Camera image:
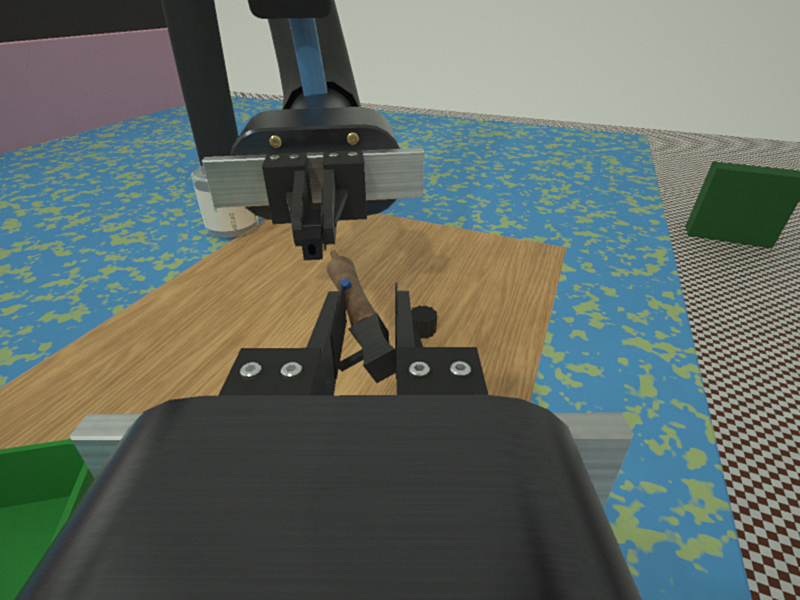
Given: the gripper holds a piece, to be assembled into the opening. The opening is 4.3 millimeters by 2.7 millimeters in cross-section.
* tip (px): (334, 254)
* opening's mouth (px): (311, 249)
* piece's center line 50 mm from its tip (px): (383, 363)
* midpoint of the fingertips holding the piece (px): (370, 302)
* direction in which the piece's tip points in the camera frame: [-0.35, -0.64, 0.69]
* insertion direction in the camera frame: [-0.11, -0.58, 0.81]
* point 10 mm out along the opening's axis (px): (310, 264)

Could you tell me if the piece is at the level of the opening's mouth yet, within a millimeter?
yes
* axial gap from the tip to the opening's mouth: 0.6 mm
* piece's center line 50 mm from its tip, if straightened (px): (333, 354)
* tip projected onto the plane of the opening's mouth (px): (334, 253)

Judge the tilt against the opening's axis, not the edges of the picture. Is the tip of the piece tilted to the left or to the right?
The tip is tilted to the left.

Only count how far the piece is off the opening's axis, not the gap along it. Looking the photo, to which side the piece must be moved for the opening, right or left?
Left

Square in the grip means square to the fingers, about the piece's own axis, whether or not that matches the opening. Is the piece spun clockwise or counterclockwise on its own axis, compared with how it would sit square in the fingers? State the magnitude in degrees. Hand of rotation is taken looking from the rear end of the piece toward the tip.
counterclockwise, 20°

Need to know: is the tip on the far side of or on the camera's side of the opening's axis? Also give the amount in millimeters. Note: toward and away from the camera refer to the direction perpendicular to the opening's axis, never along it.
far side, 0.8 mm

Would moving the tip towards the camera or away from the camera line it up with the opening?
towards

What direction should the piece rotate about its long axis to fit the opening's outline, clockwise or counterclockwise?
clockwise

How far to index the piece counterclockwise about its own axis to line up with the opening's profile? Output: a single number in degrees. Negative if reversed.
-22

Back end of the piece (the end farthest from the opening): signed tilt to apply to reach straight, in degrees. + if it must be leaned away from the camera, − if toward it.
-5°

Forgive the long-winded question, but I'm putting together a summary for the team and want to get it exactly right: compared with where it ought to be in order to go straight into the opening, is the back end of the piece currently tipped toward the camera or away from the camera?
Away
